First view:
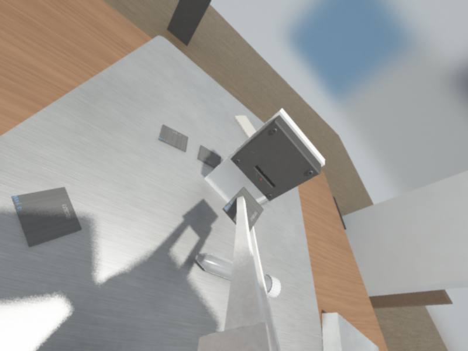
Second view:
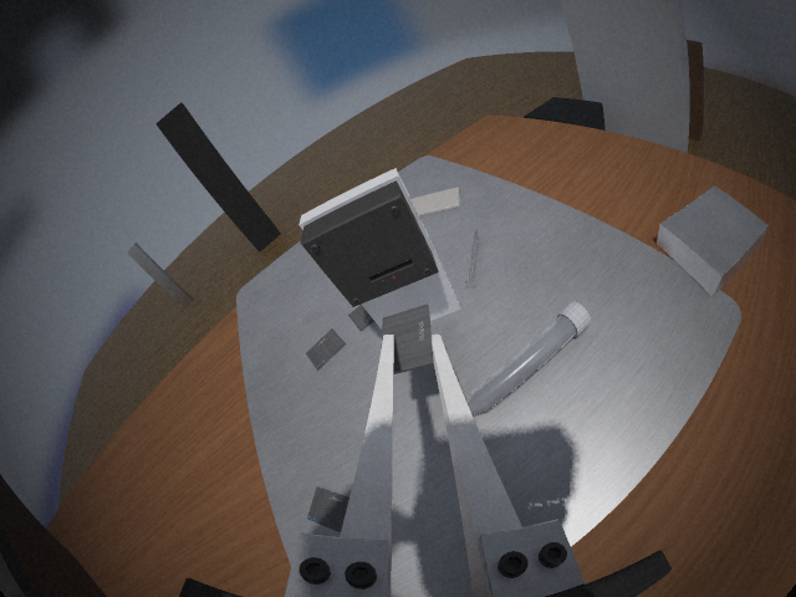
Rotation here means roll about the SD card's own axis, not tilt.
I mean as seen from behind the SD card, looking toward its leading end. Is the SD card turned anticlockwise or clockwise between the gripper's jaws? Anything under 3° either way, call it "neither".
anticlockwise

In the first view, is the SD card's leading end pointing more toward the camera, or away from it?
away

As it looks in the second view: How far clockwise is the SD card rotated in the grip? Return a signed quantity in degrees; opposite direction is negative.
-27
